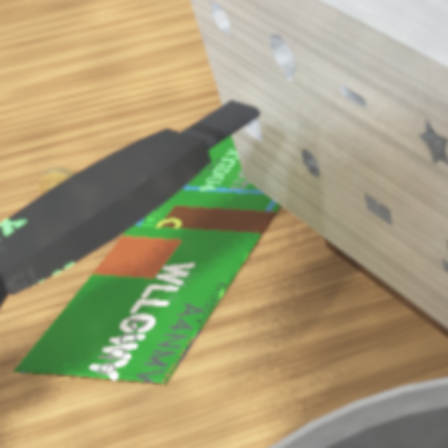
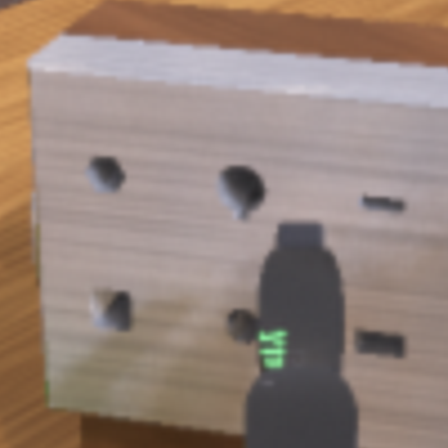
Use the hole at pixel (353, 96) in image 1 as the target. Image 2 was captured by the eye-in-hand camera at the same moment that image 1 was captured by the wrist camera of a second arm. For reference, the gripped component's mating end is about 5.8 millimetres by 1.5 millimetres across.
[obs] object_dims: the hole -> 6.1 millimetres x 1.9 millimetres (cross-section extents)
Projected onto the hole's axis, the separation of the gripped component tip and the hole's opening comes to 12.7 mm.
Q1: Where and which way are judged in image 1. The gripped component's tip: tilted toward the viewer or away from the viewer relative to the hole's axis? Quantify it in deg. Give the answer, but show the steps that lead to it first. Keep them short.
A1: If it were straight, the gripped component would be seen about 70° from end-on
It's seen about 56° from end-on
Its back end leans 70 - 56 = 14° toward the viewer, so its tip points away from the viewer
=> away, 14°
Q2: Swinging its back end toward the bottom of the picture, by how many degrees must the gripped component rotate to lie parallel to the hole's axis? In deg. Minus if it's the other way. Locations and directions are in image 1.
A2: -8
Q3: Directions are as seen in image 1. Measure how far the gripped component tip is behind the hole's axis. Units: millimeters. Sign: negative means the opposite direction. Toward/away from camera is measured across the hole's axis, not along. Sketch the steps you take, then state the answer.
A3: Image 1: tip at (245, 107), hole at (353, 96)
Image 2: tip at (300, 227), hole at (382, 204)
Let g be the gap along the axis, d the offset away from image 1's camera, and s the offset downward in image 1
s ≈ -4.7 mm
In image 1 it looks 13.7 mm out along the axis: 0.91 g + 0.42 d + 0.01 s = 13.7
In image 2 it looks 7.7 mm out along the axis: 0.44 g + 0.78 d + 0.44 s = 7.7
Solving: g = 12.6 mm, d = 5.4 mm
=> 5.4
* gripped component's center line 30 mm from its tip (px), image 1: (64, 225)
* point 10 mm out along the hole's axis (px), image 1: (292, 125)
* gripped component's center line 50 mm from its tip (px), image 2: (300, 427)
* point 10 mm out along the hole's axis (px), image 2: (362, 234)
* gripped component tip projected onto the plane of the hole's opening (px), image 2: (328, 189)
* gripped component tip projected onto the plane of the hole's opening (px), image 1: (324, 72)
